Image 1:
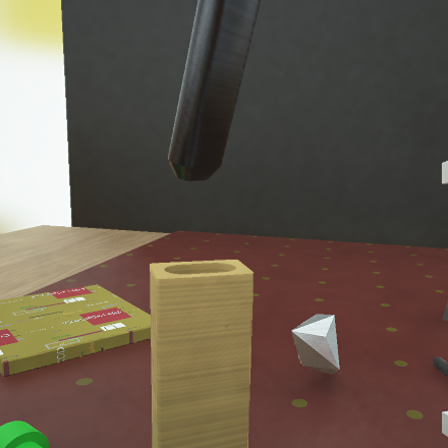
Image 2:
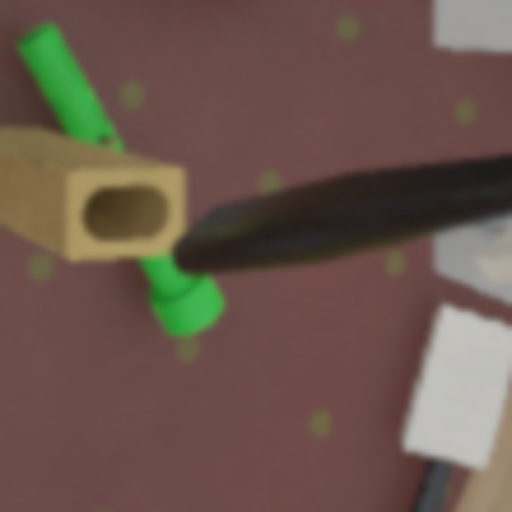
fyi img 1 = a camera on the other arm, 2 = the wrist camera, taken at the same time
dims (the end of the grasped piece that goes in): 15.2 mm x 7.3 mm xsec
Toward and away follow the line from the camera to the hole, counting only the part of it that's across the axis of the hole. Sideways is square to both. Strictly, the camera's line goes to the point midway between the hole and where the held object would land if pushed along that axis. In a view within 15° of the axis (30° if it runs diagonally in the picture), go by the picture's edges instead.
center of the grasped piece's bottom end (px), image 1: (192, 177)
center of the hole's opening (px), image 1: (201, 268)
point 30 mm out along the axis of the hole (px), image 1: (202, 149)
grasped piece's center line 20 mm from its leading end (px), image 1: (209, 96)
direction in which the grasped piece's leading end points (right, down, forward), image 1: [-0.29, 0.89, 0.35]
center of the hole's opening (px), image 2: (126, 213)
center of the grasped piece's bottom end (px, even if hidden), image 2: (200, 241)
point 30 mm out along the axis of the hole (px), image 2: (210, 244)
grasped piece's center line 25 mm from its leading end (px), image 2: (260, 230)
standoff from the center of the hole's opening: 23 mm
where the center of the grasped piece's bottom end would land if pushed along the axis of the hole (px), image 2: (137, 217)
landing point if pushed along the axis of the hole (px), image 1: (191, 267)

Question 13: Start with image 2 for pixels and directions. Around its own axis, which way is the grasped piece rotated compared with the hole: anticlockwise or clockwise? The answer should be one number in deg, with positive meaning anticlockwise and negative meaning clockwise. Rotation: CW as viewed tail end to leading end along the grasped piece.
+34

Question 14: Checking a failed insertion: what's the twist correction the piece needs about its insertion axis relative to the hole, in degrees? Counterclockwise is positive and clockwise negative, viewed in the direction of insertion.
-34°

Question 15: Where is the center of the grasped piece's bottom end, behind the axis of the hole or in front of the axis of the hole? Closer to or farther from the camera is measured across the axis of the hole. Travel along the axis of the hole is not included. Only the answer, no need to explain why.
behind

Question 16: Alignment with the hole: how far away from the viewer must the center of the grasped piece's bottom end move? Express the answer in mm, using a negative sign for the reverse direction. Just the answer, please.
-2

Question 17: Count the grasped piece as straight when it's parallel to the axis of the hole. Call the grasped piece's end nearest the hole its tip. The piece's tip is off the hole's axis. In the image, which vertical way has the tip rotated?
Down

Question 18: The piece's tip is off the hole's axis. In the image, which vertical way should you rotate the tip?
Up

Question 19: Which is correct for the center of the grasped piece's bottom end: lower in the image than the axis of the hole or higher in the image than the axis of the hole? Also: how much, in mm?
0 mm

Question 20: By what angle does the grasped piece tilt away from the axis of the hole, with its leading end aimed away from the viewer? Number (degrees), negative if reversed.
+14

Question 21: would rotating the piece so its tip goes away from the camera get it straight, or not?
no
